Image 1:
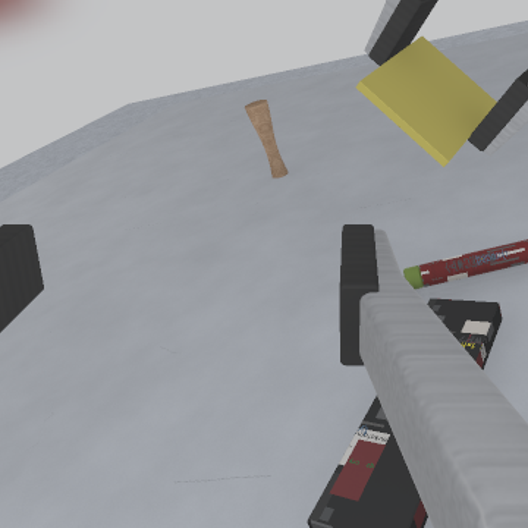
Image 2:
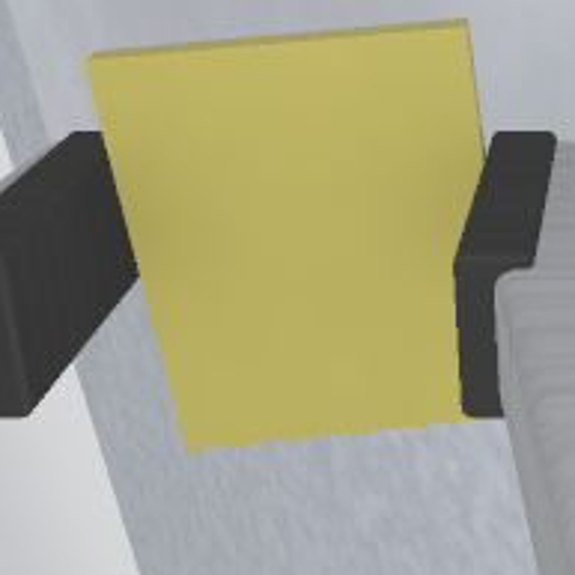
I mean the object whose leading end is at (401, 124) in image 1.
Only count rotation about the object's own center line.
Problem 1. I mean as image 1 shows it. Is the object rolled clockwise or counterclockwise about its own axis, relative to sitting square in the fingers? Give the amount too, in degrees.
Clockwise, 4.5°

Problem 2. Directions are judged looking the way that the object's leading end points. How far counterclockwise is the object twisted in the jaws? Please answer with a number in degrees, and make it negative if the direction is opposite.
+4.5

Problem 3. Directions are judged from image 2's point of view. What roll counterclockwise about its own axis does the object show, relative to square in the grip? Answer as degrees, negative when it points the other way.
+4.5

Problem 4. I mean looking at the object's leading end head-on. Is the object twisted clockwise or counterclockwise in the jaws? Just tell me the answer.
Clockwise
